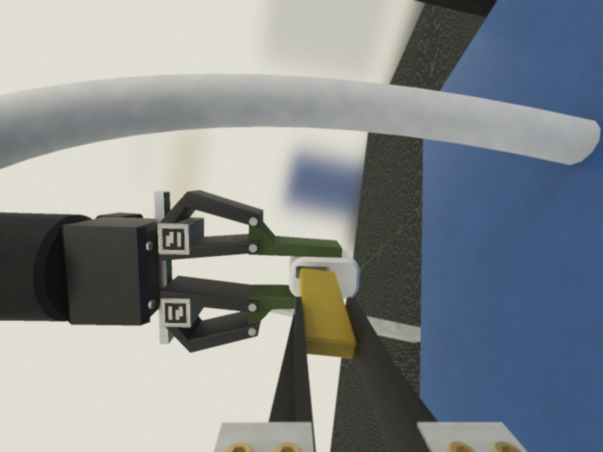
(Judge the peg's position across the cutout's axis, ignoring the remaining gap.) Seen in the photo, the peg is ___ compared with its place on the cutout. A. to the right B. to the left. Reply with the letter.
A
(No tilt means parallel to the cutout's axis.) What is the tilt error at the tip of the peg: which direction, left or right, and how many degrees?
Right, 2°
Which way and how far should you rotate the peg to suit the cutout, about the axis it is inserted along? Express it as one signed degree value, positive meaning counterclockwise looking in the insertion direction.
+6°
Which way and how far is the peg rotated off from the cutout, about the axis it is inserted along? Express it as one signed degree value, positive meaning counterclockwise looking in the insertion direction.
-6°
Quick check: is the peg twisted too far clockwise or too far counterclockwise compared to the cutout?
clockwise
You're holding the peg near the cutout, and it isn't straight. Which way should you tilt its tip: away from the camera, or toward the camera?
away
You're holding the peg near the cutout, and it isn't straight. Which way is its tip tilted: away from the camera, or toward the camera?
toward
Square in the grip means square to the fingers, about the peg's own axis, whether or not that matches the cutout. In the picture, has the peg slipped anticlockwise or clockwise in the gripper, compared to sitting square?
clockwise
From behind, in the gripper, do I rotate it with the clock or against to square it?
against
